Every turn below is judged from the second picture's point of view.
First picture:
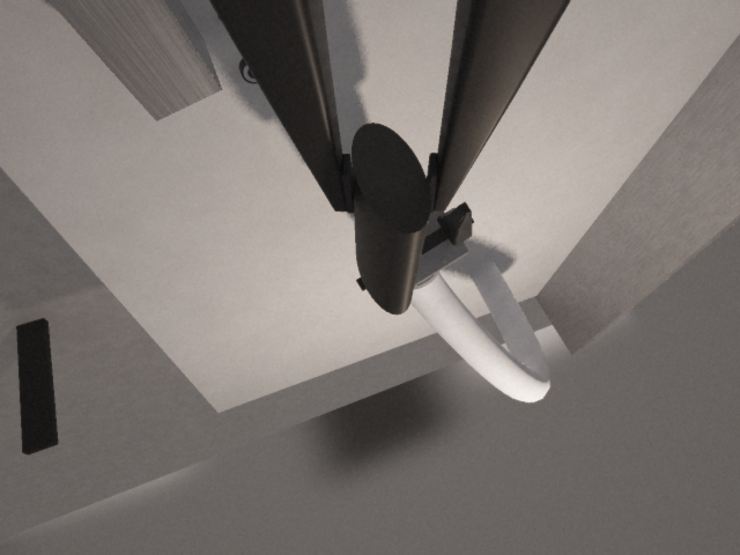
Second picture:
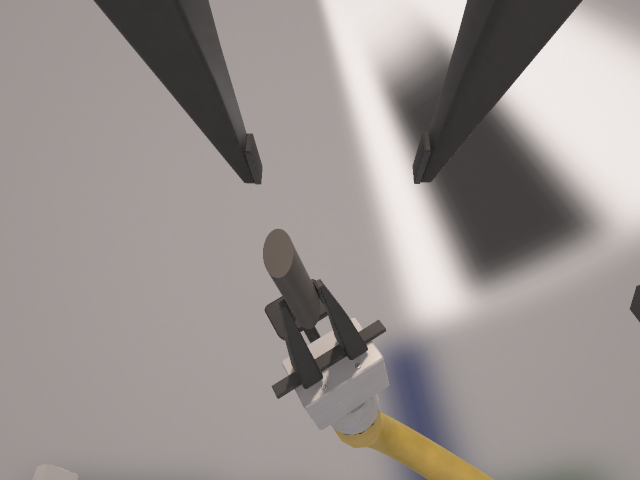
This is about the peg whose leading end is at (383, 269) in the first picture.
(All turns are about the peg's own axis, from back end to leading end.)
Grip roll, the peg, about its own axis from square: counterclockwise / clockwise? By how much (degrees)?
19.3° clockwise

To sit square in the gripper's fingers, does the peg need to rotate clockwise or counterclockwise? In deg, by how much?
19.3° counterclockwise

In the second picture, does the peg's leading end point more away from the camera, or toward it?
Toward
